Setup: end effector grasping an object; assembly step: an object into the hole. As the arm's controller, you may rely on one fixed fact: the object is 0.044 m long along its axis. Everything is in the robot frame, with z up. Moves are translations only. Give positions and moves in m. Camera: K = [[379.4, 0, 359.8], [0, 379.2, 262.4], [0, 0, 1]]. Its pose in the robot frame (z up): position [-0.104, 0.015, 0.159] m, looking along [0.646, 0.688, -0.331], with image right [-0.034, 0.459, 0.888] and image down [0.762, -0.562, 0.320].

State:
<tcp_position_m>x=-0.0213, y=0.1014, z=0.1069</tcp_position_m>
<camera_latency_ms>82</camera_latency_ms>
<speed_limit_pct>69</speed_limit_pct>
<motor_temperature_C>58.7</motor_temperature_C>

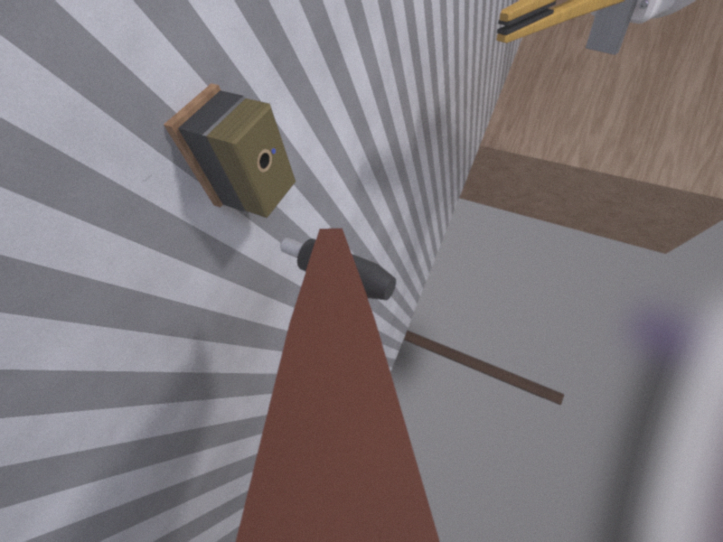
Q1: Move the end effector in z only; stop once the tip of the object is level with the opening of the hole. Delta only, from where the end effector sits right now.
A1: x=0.0000, y=0.0000, z=-0.0219
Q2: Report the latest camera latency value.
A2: 82 ms
